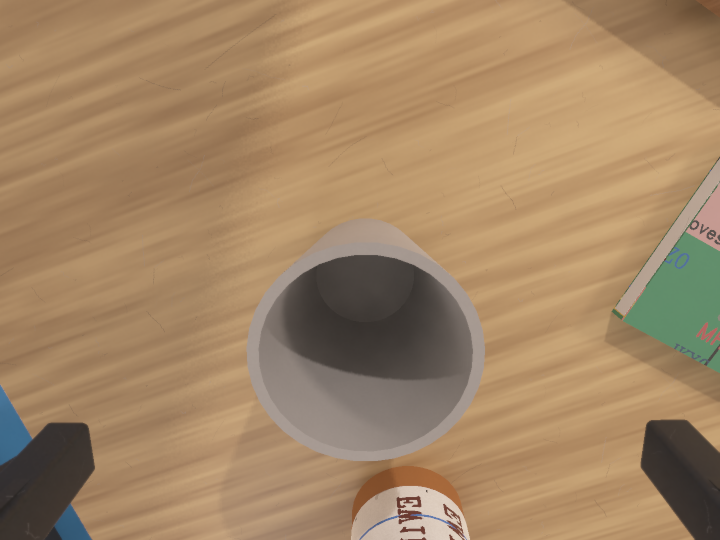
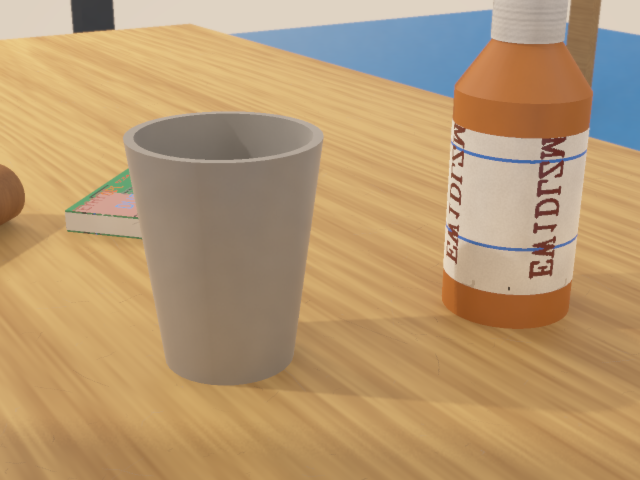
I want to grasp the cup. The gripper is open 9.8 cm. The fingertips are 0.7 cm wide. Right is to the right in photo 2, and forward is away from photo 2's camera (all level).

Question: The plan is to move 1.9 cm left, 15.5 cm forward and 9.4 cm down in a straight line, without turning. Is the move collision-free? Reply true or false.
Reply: true
